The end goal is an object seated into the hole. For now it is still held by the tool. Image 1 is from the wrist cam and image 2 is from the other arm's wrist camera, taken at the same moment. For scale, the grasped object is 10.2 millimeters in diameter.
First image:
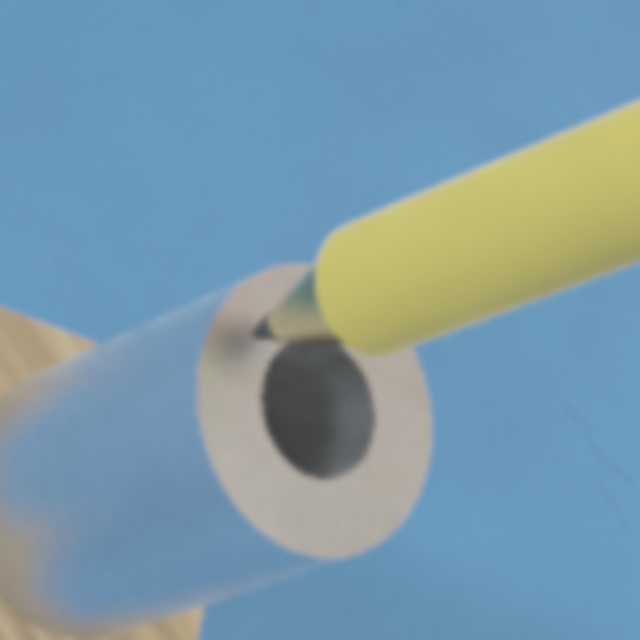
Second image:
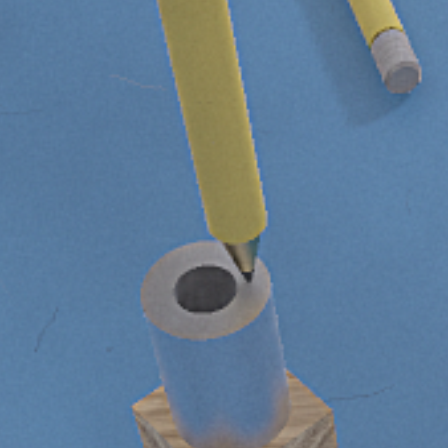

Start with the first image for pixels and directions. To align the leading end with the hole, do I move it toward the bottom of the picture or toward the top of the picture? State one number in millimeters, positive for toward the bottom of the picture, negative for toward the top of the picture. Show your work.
Leading end at (257, 333), hole at (319, 407)
Gap along the axis ≈ 0.2 mm
Pushed straight in, it lands at (256, 333)
Its miss has a component of 92.0 px toward the top of the picture
Scale that way ≈ 12.9 px/mm
Offset = 92.0 / 12.9 = 7.1 mm
Final answer: 7.1
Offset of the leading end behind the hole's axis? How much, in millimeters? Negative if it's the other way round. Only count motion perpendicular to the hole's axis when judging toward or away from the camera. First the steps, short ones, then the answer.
The first image: leading end at (257, 333), hole at (319, 407)
The second image: leading end at (249, 280), hole at (205, 289)
Let g be the gap along the axis, d the offset away from the first image's camera, and s the offset downward in the first image
s ≈ -7.1 mm
In the first image it looks -2.6 mm out along the axis: 0.65 g + 0.76 d + 0.02 s = -2.6
In the second image it looks 0.0 mm out along the axis: 0.7 g - 0.65 d + 0.31 s = 0.0
Solving: g = 0.1 mm, d = -3.3 mm
Final answer: -3.3
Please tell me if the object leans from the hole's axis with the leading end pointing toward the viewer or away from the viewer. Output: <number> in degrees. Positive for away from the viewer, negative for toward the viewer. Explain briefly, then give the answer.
If it were straight, the object would be seen about 40° from end-on
It's seen about 39° from end-on
Its rear end leans 40 - 39 = 1° toward the viewer, so its leading end points away from the viewer
Final answer: 1
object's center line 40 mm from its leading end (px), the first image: (614, 191)
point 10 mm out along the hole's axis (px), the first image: (401, 374)
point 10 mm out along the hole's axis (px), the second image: (196, 248)
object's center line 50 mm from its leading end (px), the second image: (200, 41)
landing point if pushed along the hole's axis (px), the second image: (249, 280)
